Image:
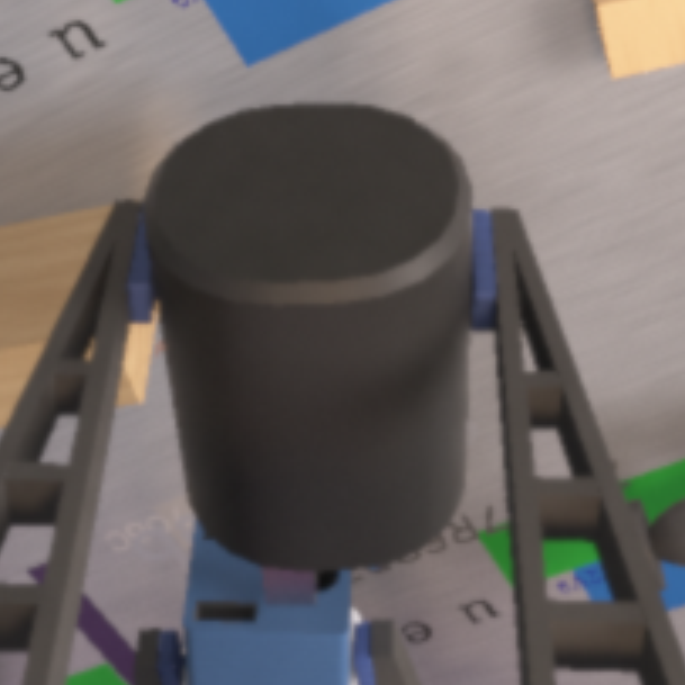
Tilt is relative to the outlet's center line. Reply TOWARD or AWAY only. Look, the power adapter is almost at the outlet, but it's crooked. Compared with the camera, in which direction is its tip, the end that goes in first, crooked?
AWAY
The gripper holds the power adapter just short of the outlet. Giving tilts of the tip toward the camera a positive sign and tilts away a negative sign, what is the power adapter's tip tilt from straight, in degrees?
-4°
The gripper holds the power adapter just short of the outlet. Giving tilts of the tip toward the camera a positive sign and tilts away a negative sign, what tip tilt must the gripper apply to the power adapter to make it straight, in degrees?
+4°
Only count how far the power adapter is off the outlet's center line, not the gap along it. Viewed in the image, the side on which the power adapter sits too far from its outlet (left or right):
Right
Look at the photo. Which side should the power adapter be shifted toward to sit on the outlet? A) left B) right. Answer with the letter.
A
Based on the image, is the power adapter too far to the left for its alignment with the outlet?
No
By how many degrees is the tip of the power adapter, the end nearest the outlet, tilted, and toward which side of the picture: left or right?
3° to the right
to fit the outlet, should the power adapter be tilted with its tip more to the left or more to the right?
left
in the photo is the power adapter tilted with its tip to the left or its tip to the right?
right
